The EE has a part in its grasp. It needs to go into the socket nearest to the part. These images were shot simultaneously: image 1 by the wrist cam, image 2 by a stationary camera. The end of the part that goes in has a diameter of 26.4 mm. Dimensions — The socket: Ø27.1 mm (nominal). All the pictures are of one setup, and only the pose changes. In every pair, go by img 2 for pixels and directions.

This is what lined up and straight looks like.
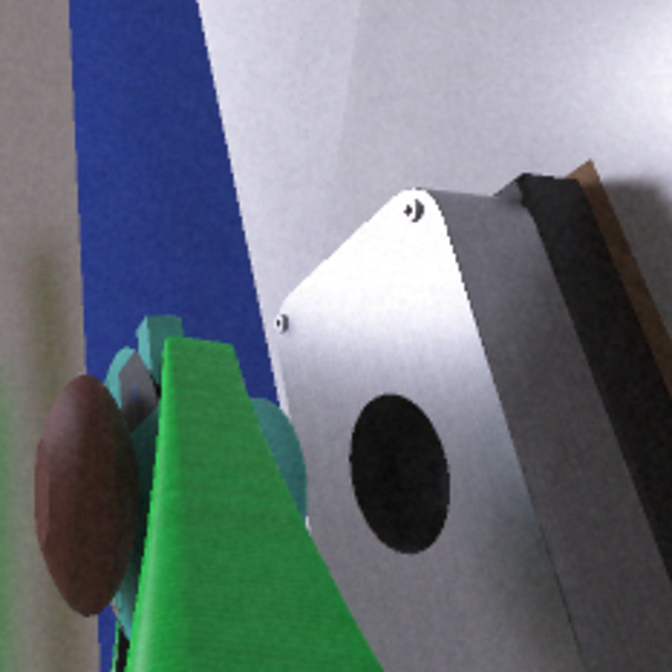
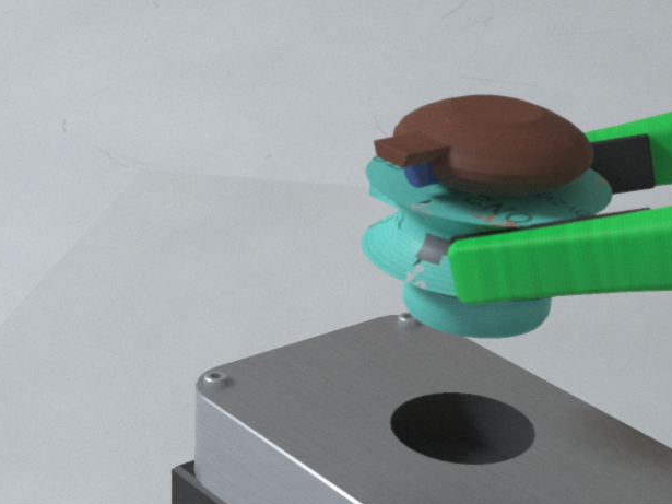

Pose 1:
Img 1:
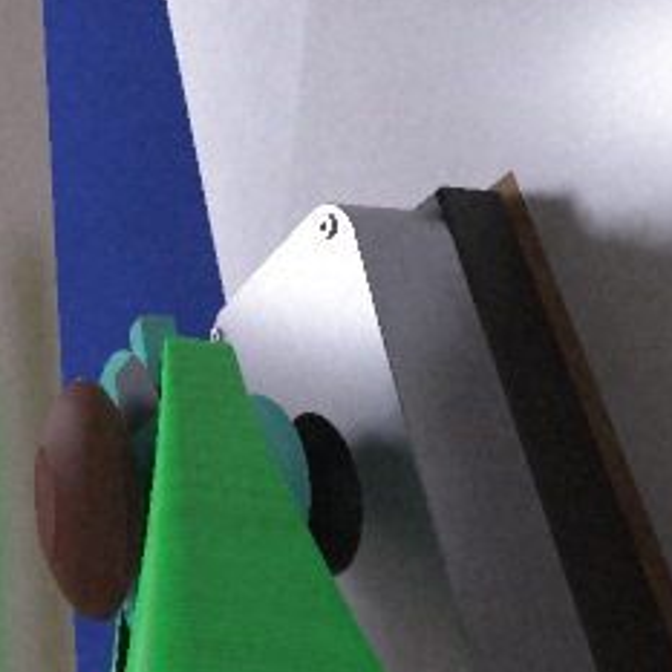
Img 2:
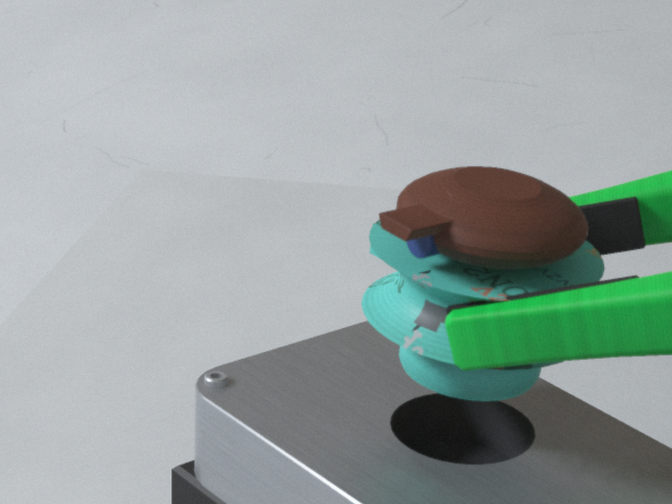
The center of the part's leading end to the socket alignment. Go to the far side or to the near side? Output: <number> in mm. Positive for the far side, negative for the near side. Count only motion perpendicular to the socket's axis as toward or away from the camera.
-4
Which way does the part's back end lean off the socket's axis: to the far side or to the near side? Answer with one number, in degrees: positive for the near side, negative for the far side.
0.6
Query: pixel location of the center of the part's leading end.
(468, 367)
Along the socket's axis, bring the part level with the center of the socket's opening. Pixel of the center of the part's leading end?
(463, 415)
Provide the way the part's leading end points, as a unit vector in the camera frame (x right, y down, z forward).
[-0.13, 0.87, 0.48]
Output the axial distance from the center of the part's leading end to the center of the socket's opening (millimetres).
10

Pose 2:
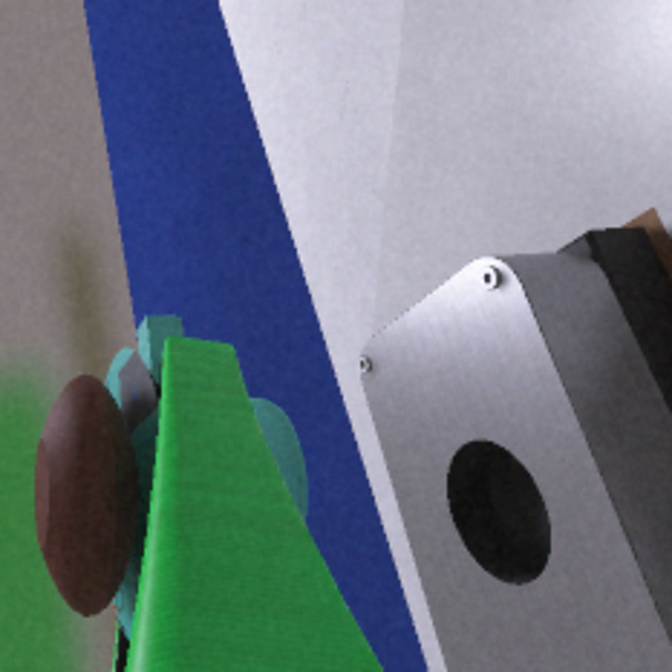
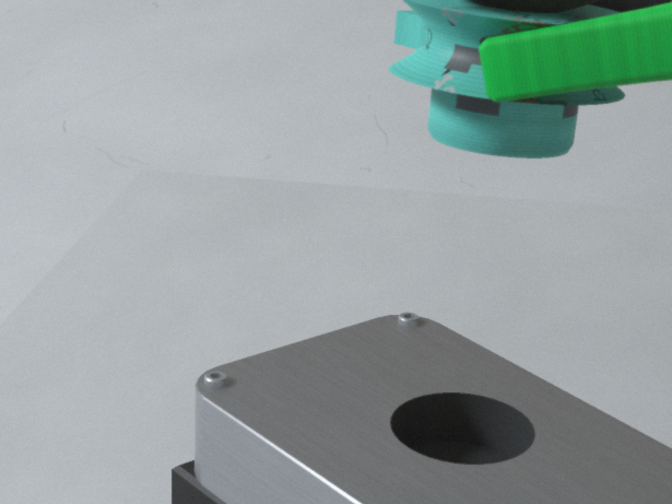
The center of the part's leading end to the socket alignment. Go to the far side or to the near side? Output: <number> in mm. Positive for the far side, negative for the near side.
-17
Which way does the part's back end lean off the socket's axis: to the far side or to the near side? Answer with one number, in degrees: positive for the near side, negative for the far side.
-6.6
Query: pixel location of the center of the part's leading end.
(499, 141)
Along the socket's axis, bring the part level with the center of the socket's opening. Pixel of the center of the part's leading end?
(472, 386)
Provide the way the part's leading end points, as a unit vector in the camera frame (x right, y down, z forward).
[-0.11, 0.93, 0.36]
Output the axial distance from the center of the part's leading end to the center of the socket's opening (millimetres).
50

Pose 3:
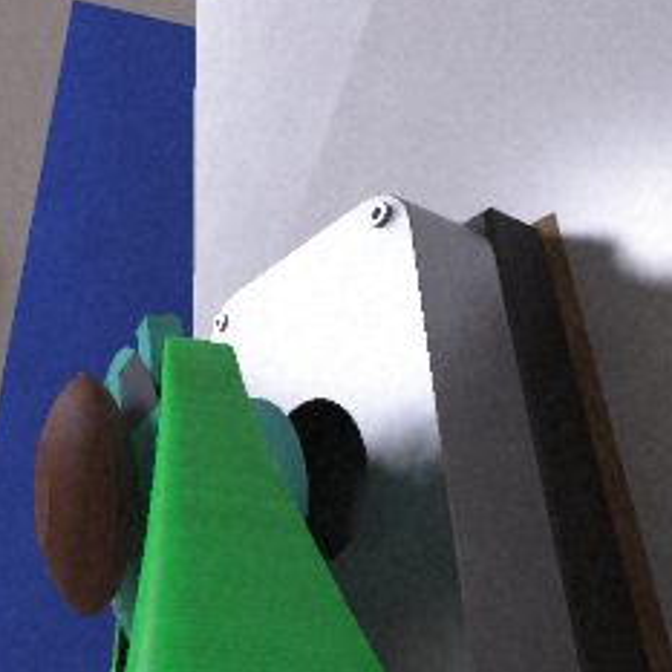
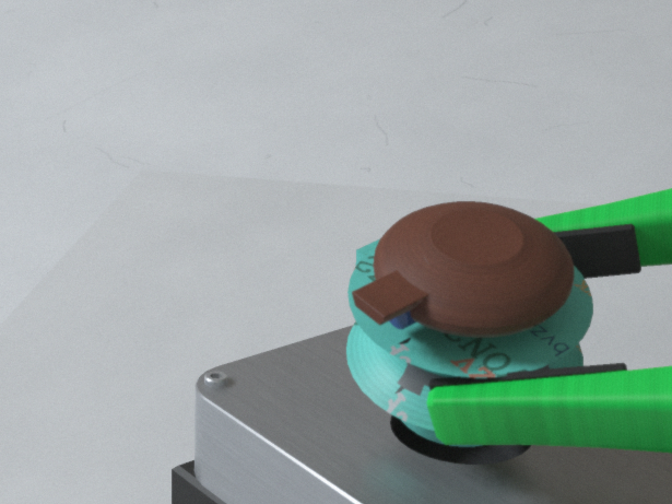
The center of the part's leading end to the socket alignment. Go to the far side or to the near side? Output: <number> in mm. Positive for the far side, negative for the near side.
2
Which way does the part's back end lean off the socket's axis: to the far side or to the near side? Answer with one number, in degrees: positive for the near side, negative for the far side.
14.3
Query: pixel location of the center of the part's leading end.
(460, 398)
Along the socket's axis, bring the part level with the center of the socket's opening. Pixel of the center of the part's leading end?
(457, 431)
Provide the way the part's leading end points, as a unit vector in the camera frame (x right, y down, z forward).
[-0.07, 0.74, 0.67]
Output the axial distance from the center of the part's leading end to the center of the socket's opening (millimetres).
7

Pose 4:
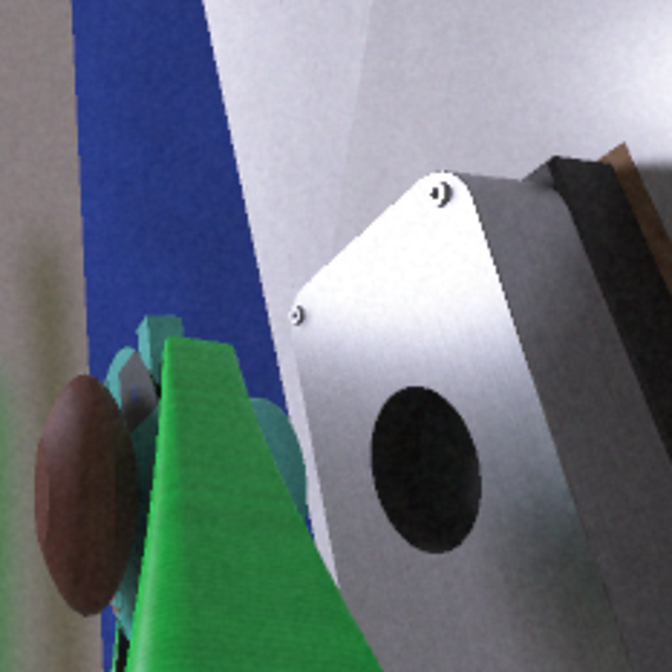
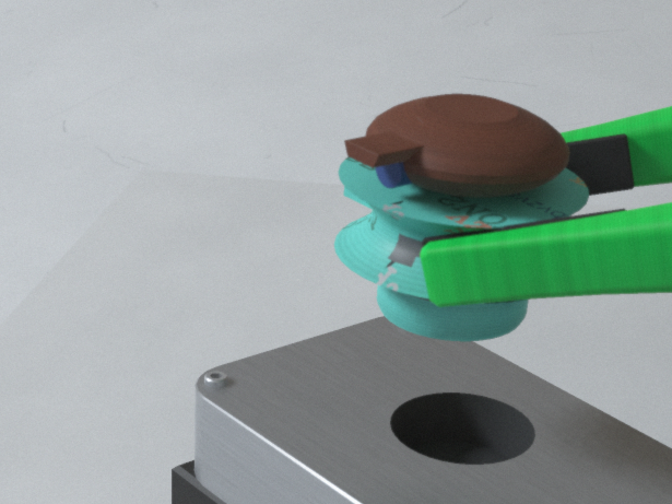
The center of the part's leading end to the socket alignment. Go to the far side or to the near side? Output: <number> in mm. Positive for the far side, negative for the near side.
4
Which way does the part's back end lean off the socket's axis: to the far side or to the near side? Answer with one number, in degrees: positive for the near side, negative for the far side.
0.0
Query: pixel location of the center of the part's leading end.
(451, 309)
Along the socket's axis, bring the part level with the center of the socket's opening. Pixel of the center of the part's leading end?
(438, 434)
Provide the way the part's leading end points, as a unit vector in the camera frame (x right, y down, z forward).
[-0.09, 0.88, 0.47]
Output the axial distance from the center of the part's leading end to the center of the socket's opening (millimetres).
25

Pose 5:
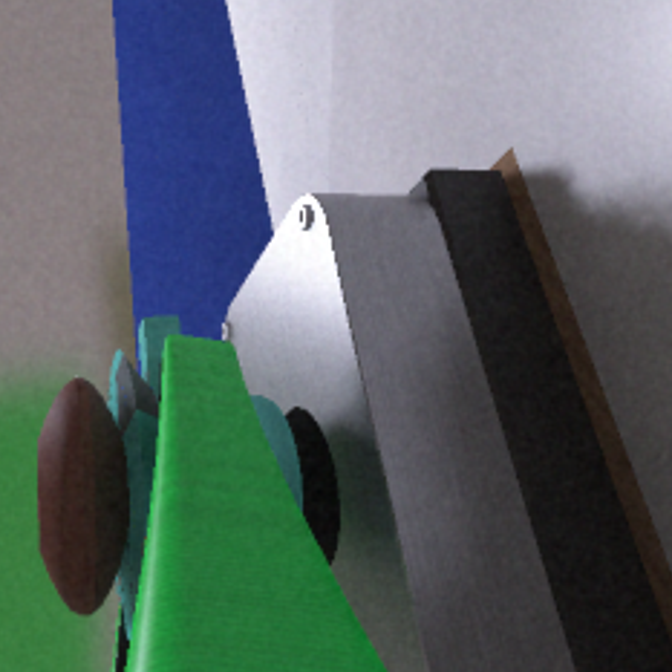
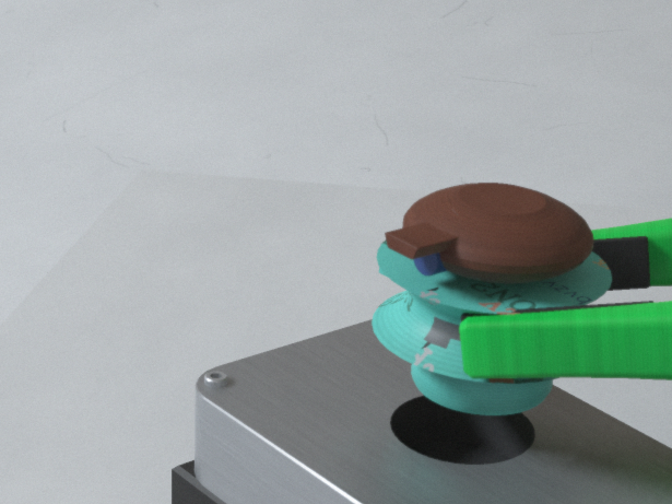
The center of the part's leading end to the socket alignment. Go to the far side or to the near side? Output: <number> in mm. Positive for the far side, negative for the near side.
-5
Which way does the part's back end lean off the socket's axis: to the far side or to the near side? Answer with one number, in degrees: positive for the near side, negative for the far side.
0.0
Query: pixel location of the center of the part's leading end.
(481, 382)
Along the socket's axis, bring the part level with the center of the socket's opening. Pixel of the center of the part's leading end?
(477, 416)
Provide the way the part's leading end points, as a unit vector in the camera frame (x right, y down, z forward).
[-0.09, 0.88, 0.47]
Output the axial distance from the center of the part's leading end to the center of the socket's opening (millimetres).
7
